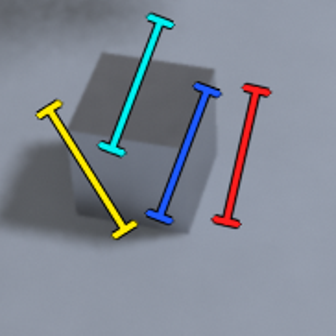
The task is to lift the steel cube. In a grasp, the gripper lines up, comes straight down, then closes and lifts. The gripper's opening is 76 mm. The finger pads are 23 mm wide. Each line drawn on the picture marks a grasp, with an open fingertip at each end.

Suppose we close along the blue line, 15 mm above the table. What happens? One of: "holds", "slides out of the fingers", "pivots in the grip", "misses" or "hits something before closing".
holds
